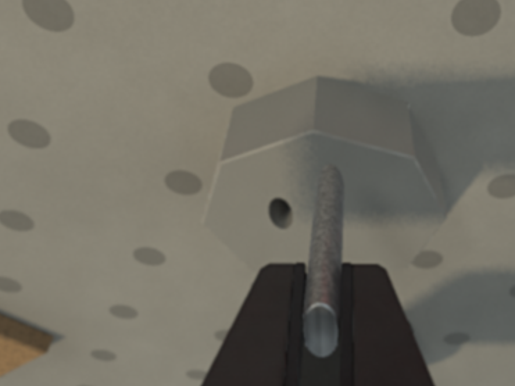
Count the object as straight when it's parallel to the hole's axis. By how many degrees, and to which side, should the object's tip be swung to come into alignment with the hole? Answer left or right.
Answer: 2 degrees, left

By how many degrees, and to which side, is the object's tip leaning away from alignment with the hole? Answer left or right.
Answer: 2 degrees, right

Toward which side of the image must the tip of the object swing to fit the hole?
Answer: Left

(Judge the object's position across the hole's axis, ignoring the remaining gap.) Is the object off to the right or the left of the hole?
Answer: It's off to the right.

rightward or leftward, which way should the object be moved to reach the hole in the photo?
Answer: leftward

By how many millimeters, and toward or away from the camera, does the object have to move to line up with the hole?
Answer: 18.8 mm away from the camera.

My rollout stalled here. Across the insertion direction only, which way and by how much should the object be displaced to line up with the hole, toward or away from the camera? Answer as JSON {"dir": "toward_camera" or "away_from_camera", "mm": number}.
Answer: {"dir": "away_from_camera", "mm": 18.8}

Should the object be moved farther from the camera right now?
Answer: Yes

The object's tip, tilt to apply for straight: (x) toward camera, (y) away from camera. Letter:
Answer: x

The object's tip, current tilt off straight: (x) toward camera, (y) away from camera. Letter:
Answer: y

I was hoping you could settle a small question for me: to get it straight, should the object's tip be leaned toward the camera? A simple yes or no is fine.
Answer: Yes
